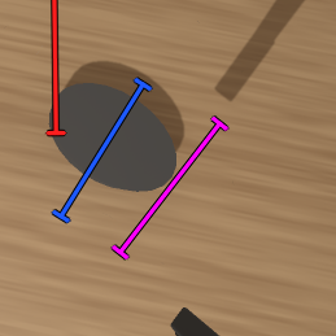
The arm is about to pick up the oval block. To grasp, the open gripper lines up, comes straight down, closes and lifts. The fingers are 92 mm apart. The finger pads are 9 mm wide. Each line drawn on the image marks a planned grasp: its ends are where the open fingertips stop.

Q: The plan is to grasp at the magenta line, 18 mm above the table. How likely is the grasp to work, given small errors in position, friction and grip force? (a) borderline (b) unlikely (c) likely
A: b
